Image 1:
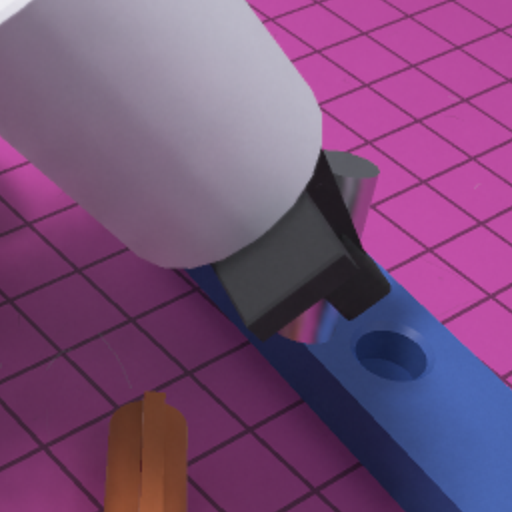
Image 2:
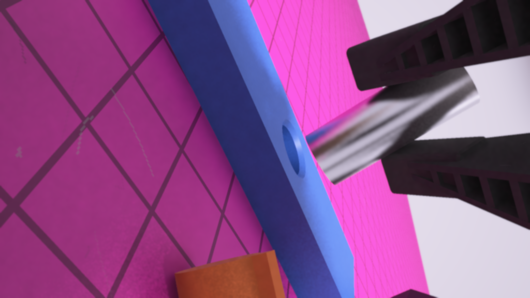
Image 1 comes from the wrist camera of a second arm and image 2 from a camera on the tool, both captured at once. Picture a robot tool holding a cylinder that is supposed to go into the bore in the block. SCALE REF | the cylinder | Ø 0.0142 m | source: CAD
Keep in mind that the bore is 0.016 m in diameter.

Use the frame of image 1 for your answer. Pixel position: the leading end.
(300, 326)
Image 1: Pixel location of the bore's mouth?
(392, 350)
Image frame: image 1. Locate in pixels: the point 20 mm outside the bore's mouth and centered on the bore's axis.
(416, 283)
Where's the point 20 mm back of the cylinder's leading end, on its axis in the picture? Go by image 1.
(323, 241)
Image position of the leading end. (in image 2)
(320, 160)
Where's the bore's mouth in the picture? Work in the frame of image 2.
(294, 148)
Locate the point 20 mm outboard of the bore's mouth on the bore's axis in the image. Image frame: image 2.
(358, 129)
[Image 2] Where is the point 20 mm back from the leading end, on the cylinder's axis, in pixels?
(393, 117)
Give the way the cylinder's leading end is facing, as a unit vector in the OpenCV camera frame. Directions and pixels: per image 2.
[-0.83, 0.52, 0.21]
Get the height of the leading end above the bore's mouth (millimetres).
12
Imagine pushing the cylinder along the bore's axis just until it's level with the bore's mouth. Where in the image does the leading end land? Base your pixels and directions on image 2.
(275, 173)
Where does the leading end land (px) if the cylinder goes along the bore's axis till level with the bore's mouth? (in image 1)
(289, 366)
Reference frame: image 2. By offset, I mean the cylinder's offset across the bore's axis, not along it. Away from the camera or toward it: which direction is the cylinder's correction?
Away from the camera.
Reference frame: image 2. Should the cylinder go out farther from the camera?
Yes
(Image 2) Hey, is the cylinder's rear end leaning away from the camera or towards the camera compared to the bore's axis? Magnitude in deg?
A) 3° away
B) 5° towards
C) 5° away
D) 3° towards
C
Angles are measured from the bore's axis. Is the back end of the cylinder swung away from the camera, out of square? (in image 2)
Yes
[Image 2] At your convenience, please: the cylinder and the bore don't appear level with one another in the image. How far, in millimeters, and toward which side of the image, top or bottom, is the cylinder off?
Toward the bottom, 5 mm
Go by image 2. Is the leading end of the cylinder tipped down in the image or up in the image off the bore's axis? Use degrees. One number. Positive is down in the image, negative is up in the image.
15
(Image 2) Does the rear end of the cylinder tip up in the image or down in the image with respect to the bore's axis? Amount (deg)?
15° up
